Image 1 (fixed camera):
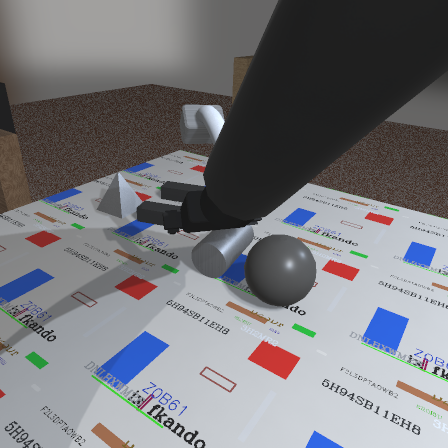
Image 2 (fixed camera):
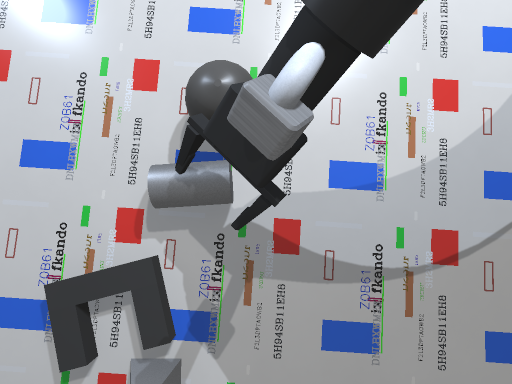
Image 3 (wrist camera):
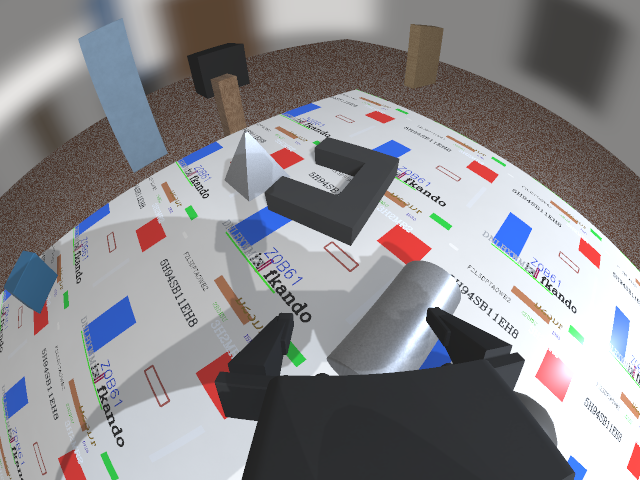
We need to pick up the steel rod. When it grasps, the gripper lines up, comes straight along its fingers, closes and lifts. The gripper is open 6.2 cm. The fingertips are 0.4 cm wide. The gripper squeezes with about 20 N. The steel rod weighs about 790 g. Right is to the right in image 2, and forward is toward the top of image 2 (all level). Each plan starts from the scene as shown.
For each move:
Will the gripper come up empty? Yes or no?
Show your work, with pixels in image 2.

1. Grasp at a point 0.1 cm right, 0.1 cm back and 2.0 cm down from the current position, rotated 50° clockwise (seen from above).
Open fingertips: [208, 234] and [214, 169]
Their height above the table: 2.6 cm
Way in: a finger hits the steel rod at [229, 167].
Answer: Yes

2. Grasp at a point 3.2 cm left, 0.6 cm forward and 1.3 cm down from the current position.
Open fingertips: [151, 169] and [198, 216]
Their height above the table: 3.3 cm
Way in: a finger hits the steel rod at [154, 166].
Answer: Yes
